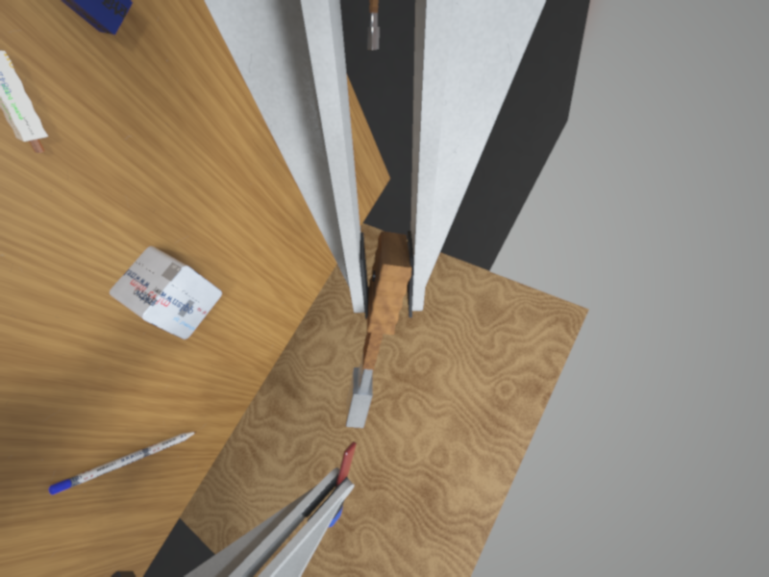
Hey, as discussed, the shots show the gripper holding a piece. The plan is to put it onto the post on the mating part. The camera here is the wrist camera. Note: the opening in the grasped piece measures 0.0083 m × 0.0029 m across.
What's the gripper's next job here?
Twist the piece 37° clockwise, as seen from its tail end. Move the piece 2 mm right. Then guide it straight on.
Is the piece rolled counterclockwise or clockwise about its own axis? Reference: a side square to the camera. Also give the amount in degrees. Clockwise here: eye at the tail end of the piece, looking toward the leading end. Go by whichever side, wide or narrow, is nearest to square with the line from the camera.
Counterclockwise, 11°
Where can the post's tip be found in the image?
[350, 447]
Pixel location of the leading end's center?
[354, 413]
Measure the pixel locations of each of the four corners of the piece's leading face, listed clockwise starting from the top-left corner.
[346, 400], [363, 401], [363, 428], [345, 427]
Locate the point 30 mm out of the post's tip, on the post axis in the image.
[360, 407]
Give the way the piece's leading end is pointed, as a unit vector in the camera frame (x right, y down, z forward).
[-0.19, 0.78, 0.59]
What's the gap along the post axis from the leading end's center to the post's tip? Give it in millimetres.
25 mm
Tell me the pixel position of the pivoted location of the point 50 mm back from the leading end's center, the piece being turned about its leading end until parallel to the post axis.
[376, 324]
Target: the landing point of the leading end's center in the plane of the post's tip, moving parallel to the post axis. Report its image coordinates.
[346, 446]
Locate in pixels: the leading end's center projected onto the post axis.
[358, 414]
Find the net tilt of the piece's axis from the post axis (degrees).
0°
